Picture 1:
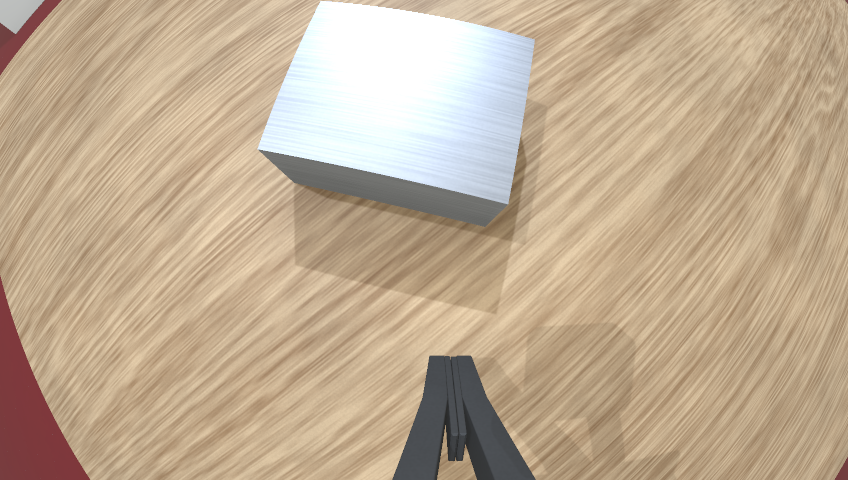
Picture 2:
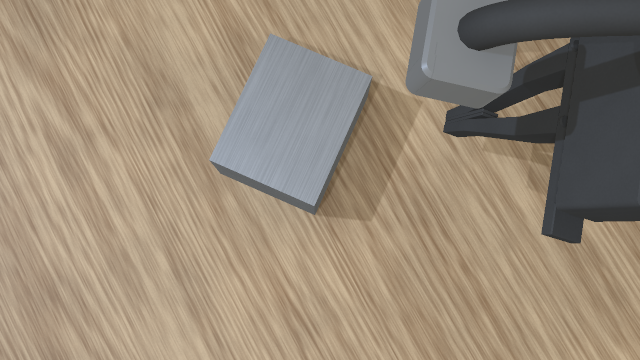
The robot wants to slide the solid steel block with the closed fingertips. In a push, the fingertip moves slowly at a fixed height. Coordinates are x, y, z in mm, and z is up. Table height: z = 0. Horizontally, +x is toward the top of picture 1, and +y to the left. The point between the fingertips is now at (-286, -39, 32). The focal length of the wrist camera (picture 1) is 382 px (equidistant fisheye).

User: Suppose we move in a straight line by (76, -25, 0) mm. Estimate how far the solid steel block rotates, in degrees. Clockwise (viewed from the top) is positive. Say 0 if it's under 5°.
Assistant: -28

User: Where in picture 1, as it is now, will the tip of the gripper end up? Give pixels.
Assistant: (522, 130)

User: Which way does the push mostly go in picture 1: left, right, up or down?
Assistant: up

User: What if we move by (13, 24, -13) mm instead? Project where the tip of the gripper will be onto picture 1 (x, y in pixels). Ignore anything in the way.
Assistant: (375, 322)

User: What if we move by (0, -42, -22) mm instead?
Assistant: (555, 352)

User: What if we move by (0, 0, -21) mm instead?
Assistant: (444, 357)
